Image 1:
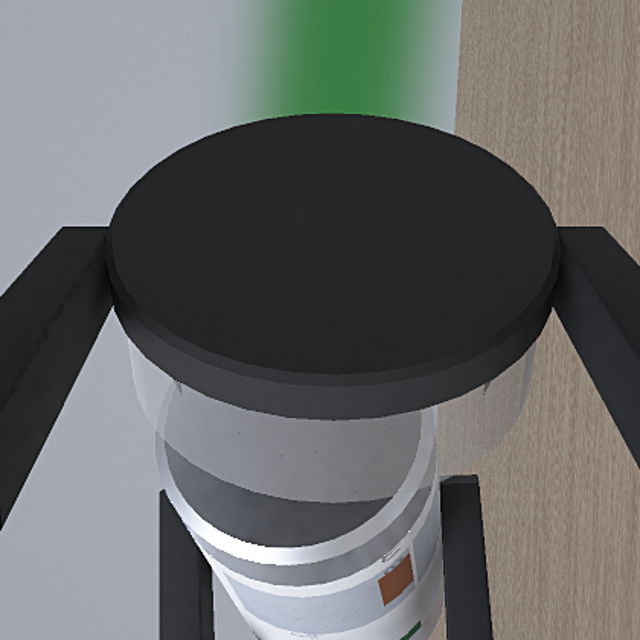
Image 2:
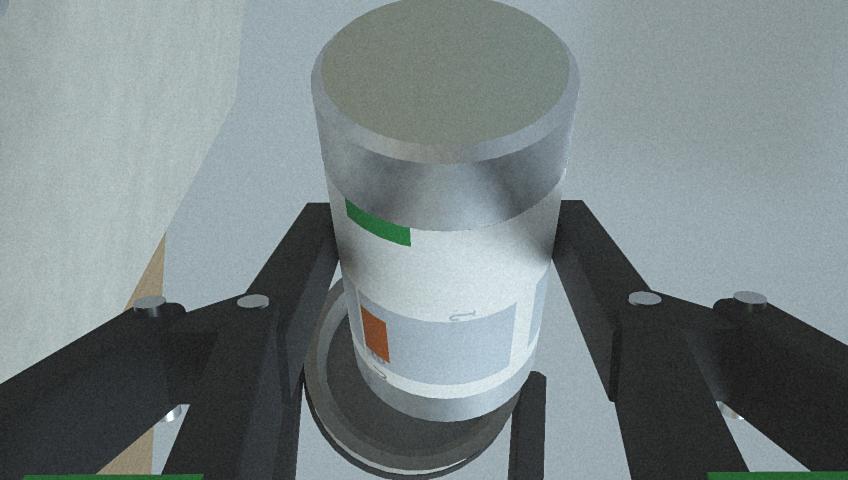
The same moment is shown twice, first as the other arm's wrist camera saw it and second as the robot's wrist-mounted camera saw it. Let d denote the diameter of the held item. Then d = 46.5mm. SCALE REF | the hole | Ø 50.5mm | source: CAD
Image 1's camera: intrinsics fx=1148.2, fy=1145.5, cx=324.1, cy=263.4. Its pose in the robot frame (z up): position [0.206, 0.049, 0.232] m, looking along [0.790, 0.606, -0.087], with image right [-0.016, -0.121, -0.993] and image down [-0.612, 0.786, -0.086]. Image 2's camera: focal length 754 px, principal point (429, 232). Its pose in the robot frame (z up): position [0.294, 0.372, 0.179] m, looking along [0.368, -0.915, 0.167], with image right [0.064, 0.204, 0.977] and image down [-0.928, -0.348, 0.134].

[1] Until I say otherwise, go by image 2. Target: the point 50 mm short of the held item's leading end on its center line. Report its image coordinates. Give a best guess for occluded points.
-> (444, 211)
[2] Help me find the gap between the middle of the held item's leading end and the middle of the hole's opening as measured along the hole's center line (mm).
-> 16.1 mm
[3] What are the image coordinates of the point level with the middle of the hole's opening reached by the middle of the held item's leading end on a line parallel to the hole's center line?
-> (438, 356)
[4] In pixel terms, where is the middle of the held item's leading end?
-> (445, 343)
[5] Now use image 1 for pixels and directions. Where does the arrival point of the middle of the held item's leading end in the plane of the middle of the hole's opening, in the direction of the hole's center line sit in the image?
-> (289, 348)
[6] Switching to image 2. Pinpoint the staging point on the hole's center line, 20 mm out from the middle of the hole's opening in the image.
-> (420, 338)
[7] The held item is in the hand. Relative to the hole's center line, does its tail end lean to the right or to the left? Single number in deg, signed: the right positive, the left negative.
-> -5
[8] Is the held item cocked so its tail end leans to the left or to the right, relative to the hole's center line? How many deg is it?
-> Left, 5°
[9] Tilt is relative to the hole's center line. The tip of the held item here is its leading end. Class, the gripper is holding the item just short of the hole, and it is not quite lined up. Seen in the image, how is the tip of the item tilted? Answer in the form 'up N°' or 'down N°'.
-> down 20°
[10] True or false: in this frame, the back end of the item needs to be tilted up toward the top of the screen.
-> False
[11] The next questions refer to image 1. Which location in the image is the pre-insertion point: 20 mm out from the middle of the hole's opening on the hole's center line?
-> (331, 438)
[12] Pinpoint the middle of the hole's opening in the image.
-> (332, 349)
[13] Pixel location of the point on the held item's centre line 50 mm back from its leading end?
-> (325, 525)
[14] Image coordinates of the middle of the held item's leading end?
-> (291, 421)
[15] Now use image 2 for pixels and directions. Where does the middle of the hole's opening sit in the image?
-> (415, 355)
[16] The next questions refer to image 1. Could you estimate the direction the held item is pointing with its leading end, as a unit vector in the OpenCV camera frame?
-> [-0.11, -0.53, -0.84]
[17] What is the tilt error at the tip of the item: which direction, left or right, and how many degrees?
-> Left, 7°
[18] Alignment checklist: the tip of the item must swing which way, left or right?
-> right
